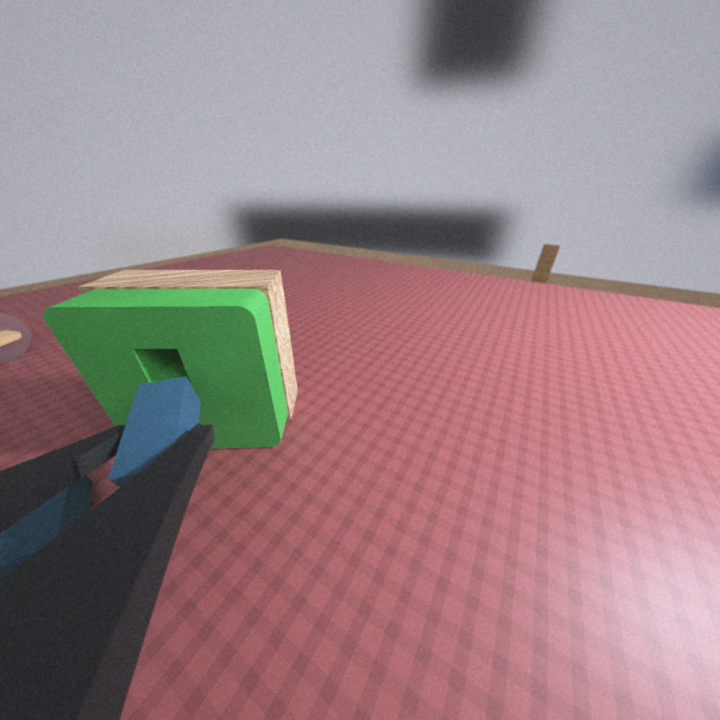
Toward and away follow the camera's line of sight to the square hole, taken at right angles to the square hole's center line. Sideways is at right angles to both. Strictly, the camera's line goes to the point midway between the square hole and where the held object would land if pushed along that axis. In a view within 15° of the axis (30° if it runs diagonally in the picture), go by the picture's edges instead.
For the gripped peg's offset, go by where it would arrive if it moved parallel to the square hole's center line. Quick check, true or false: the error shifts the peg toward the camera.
False
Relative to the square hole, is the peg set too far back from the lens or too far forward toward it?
Too far back from the lens, 3 mm.
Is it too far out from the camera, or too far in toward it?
Too far out from the camera, 3 mm.
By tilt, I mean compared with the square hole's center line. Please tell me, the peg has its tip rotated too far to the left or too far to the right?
Too far to the left.
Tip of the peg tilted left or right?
Left
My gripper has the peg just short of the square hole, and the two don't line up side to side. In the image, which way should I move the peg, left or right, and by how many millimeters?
Left, 10 mm
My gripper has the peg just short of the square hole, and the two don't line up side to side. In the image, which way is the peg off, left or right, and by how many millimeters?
Right, 10 mm
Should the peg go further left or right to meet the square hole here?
left
